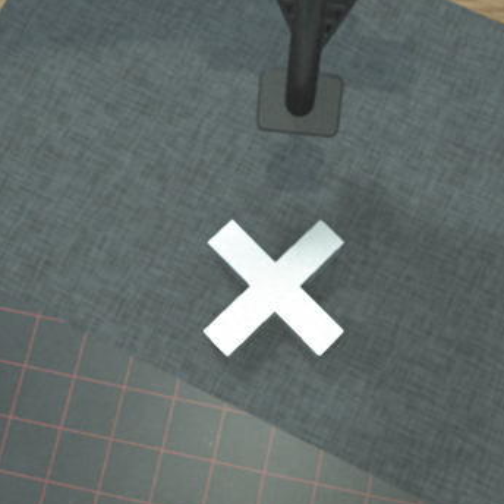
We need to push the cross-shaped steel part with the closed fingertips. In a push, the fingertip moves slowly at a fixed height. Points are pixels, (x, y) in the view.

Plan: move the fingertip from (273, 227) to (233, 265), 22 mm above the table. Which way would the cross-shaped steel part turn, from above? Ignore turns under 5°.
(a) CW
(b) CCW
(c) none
b
